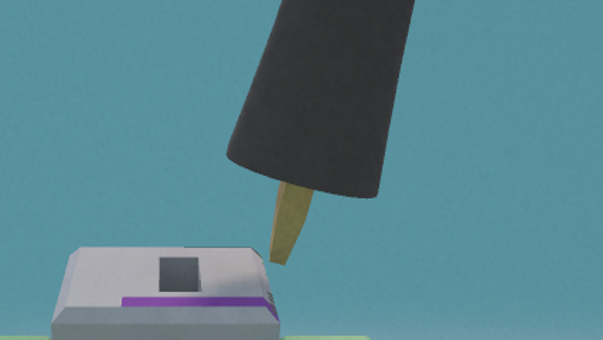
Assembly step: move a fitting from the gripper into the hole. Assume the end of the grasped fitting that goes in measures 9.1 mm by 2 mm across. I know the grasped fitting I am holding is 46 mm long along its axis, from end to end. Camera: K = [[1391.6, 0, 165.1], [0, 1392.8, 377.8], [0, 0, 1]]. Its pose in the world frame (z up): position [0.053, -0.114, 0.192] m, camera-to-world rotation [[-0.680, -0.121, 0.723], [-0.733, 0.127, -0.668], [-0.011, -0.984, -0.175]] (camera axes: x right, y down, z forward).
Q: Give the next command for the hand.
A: Tilt the fitting's back end 13.8° left, pivoting on its tip. Roll it 4.5° counterclockwise, as seen from its back end. Shift the fitting 7.1 mm left and 0.7 mm to the near side. Then slide it straight in.
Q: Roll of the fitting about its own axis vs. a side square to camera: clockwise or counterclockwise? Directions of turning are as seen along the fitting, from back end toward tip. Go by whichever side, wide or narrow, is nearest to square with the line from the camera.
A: counterclockwise
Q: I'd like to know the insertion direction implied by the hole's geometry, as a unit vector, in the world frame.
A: [0.12, -0.09, -0.99]
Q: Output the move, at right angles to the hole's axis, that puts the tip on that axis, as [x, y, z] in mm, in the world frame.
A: [4.6, 5.5, 0.0]
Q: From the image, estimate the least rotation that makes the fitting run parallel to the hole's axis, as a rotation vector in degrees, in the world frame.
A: [-10, 10, -2]
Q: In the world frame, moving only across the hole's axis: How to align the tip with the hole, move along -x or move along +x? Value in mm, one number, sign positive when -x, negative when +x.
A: -4.6
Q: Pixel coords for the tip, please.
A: (277, 255)
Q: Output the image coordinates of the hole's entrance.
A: (179, 273)
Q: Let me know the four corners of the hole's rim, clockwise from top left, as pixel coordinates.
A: (159, 257), (198, 257), (201, 291), (158, 291)
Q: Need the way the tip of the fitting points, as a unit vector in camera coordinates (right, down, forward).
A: [-0.24, 0.92, 0.32]
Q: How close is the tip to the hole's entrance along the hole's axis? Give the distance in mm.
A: 1.3 mm
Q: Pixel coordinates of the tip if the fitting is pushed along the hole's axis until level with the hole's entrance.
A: (276, 272)
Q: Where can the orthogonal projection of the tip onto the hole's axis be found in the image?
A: (179, 256)
